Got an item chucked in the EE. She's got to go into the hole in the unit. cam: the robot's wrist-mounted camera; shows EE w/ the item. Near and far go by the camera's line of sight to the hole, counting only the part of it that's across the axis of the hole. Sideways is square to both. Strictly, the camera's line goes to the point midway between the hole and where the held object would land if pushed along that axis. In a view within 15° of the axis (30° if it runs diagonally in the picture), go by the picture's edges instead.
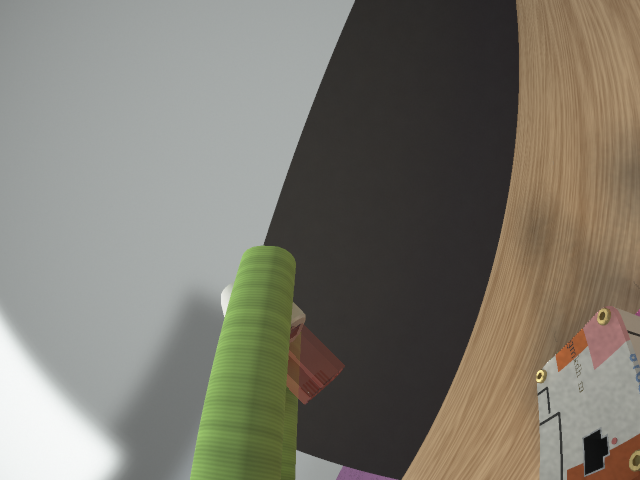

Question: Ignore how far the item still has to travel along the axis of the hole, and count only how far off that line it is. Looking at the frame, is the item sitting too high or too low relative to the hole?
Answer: Too high

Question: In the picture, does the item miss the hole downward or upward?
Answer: It misses upward in the picture.

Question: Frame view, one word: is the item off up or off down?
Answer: up

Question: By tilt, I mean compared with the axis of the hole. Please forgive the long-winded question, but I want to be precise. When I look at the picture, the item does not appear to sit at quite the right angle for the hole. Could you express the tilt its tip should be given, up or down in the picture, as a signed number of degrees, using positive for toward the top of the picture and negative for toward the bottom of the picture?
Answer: +26°

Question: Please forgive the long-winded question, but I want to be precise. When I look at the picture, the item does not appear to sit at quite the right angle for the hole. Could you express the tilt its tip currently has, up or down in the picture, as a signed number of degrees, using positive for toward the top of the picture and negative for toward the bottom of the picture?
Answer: -26°

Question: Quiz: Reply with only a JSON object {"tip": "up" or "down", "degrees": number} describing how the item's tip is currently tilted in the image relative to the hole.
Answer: {"tip": "down", "degrees": 26}

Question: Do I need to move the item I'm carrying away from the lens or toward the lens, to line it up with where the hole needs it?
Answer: I need to move it toward the lens.

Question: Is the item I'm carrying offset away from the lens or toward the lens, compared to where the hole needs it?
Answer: It's offset away from the lens.

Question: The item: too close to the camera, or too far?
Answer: Too far
